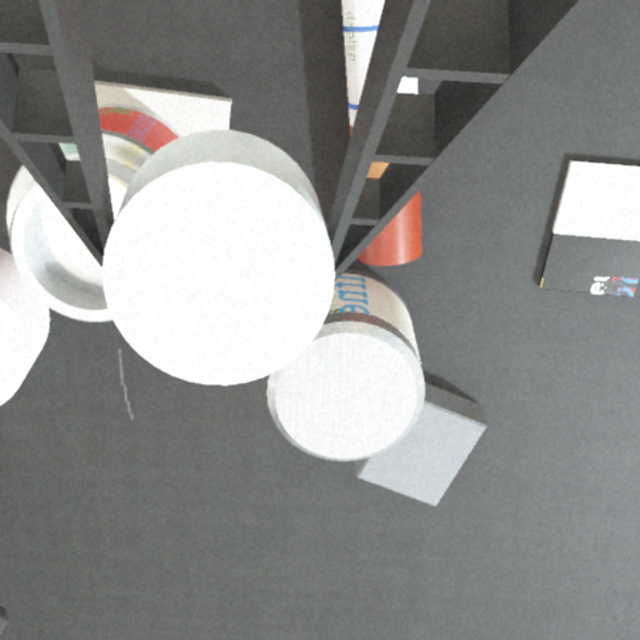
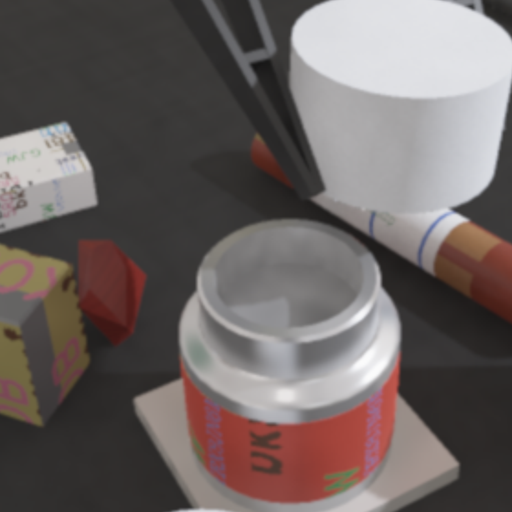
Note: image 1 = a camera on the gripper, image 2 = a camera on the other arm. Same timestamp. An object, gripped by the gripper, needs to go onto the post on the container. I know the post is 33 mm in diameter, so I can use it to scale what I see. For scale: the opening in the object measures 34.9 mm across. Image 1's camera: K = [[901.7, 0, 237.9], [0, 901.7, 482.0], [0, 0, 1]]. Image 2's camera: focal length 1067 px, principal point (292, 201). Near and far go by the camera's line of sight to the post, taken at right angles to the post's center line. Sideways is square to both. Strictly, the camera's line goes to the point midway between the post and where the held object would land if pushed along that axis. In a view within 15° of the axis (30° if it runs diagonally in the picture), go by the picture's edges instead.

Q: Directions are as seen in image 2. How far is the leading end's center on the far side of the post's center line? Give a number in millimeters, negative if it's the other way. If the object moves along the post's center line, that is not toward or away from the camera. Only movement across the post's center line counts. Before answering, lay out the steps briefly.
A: Image 2: leading end at (390, 152), post at (288, 274)
Image 1: leading end at (220, 236), post at (86, 249)
Let g be the gap along the axis, d the offset away from image 2's camera, and s the offset to the right in image 2
s ≈ 18.2 mm
In image 2 it looks 22.8 mm out along the axis: 0.74 g + 0.67 d - 0.04 s = 22.8
In image 1 it looks -16.6 mm out along the axis: 0.39 g - 0.92 d + 0.06 s = -16.6
Solving: g = 10.4 mm, d = 23.6 mm
Answer: 23.6
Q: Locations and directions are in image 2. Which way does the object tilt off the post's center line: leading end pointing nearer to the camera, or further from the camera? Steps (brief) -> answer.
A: If it were straight, the object would be seen about 55° from end-on
It's seen about 57° from end-on
Its back end leans 57 - 55 = 2° further from the camera, so its leading end points nearer to the camera
Answer: nearer
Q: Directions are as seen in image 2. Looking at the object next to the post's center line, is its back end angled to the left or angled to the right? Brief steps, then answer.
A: Leading end at (390, 152)
20 mm back along its center line: (401, 59)
If it were straight, that would be at (395, 61)
The difference has a component of 6.3 px to the right
At about 5.59 px/mm, that's 6.3 / 5.59 = 1.1 mm
Its back end leans asin(1.1 / 20) = 3° that way, so its leading end points to the left
Answer: right
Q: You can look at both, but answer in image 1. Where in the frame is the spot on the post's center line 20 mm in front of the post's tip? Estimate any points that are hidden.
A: (64, 284)
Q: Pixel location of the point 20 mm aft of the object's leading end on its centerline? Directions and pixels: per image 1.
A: (219, 273)
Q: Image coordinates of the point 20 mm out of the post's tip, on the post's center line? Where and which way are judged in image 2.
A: (287, 186)
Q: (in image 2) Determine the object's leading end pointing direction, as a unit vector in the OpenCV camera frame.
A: [-0.05, 0.81, 0.58]
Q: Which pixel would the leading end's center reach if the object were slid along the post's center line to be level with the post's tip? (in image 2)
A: (387, 196)
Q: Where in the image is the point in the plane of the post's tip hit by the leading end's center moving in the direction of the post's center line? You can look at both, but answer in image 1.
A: (225, 220)
